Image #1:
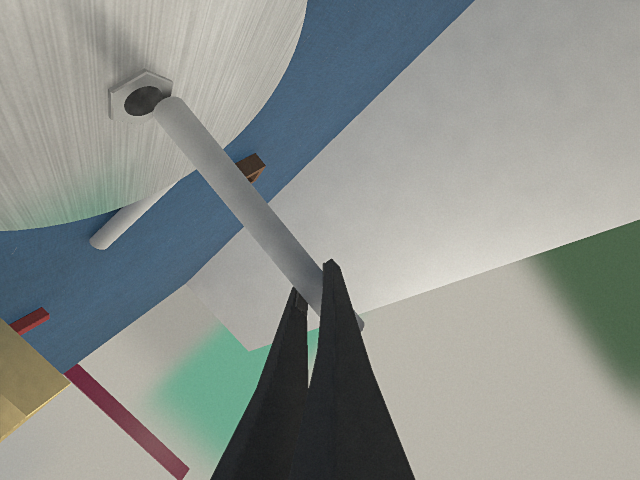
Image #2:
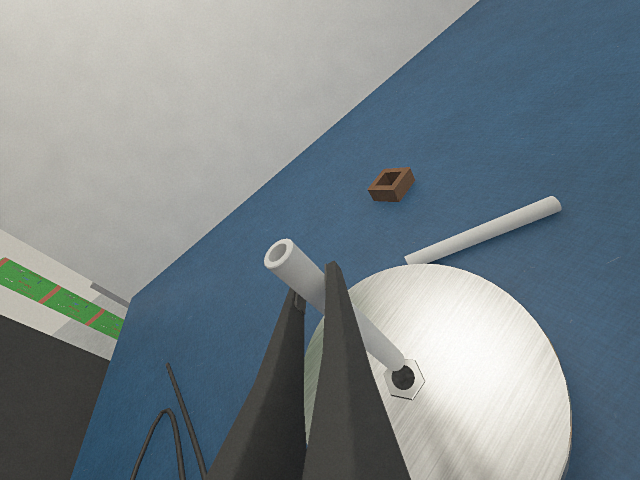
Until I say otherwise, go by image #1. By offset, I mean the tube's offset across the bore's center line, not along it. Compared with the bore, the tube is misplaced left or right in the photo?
Right
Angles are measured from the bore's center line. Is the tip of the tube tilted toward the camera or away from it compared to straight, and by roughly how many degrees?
Away from the camera, 4°
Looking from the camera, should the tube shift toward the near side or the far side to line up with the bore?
Near side
